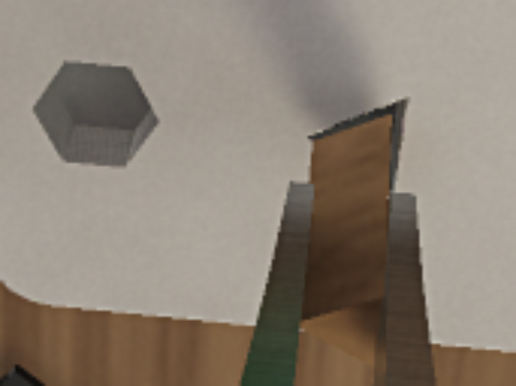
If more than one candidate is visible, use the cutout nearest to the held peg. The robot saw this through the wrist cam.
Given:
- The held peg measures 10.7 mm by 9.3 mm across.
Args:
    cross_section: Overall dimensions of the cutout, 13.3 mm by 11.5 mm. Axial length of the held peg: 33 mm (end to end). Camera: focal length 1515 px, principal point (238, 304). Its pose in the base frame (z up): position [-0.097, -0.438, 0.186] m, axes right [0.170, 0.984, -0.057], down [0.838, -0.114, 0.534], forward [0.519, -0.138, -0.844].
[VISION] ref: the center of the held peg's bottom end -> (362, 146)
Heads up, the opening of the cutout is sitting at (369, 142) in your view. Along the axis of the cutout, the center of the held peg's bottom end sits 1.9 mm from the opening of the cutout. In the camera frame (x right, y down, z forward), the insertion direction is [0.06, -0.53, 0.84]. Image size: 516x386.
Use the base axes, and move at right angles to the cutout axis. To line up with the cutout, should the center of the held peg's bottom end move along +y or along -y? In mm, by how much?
0.9 mm +y

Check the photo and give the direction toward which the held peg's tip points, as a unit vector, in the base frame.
[-0.17, 0.07, -0.98]

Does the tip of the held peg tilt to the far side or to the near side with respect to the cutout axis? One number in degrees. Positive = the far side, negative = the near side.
-10

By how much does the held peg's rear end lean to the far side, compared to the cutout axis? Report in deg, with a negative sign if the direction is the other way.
+10

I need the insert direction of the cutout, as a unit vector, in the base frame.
[0.00, 0.00, -1.00]

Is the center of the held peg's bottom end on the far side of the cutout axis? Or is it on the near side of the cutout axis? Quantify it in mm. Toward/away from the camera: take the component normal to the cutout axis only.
0.5 mm to the near side

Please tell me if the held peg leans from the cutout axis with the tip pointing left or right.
Right

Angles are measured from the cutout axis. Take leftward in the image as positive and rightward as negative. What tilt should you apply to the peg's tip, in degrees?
3°

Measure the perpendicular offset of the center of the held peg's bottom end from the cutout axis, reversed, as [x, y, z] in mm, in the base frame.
[0.6, 0.9, 0.0]

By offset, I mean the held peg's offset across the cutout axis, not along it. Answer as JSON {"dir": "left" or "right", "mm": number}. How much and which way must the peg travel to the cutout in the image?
{"dir": "right", "mm": 0.9}

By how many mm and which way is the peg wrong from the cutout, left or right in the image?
0.9 mm left

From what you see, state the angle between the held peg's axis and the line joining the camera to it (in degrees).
37

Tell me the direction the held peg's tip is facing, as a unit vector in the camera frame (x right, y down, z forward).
[0.10, -0.67, 0.73]

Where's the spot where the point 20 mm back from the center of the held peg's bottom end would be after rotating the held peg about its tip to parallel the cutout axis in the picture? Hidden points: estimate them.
(364, 224)

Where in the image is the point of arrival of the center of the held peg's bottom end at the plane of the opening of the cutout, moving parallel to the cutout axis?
(361, 139)
